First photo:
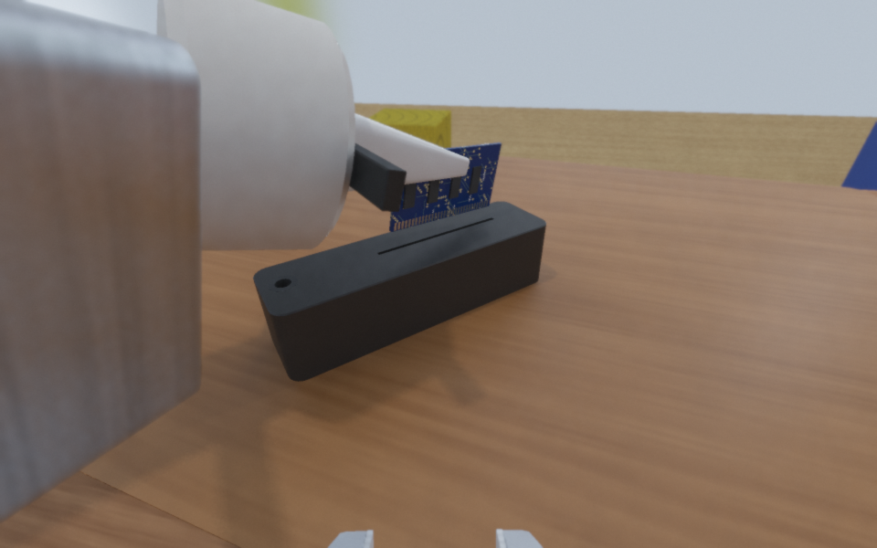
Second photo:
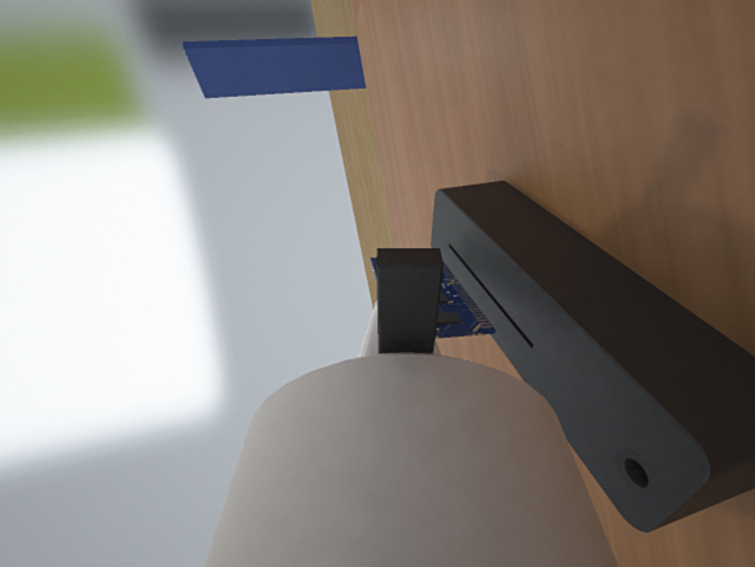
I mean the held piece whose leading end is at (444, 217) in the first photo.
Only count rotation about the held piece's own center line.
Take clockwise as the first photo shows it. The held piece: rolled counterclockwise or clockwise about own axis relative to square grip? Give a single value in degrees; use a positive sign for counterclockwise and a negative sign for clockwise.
11.9
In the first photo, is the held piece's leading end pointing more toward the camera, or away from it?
Away
